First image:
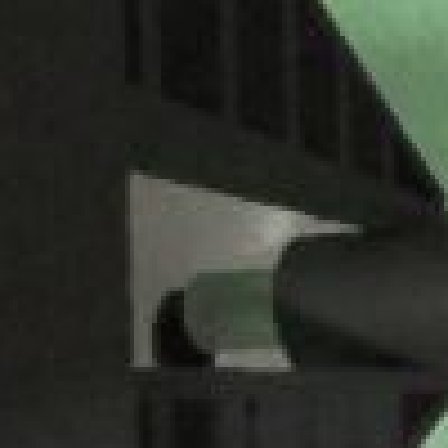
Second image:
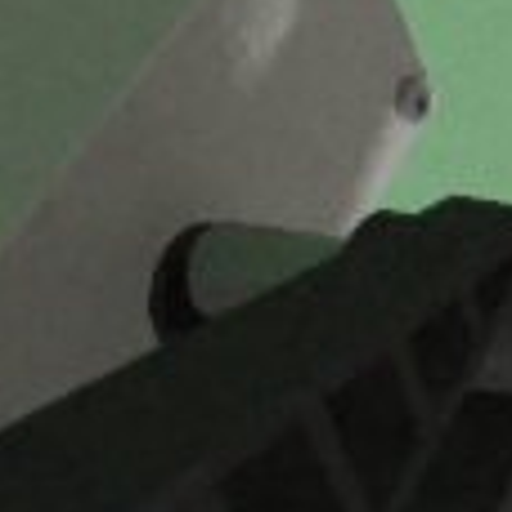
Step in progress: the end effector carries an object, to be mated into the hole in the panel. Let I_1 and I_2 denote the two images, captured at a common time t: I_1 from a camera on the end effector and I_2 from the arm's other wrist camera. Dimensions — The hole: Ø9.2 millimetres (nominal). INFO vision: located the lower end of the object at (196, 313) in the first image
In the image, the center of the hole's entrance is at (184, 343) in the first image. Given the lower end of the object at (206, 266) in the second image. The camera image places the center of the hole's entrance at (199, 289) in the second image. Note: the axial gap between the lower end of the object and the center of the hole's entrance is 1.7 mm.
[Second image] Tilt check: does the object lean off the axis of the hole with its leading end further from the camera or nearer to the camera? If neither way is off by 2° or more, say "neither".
neither
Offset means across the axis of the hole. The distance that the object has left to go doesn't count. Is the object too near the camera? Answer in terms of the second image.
Yes
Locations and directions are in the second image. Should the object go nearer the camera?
No
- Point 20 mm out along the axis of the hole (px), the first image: (345, 334)
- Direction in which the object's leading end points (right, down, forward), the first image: [-0.92, 0.04, 0.39]
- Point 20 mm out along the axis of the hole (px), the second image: (435, 323)
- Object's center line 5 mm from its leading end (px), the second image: (267, 275)
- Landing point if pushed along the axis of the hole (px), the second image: (186, 263)
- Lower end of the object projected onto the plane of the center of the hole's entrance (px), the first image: (183, 314)
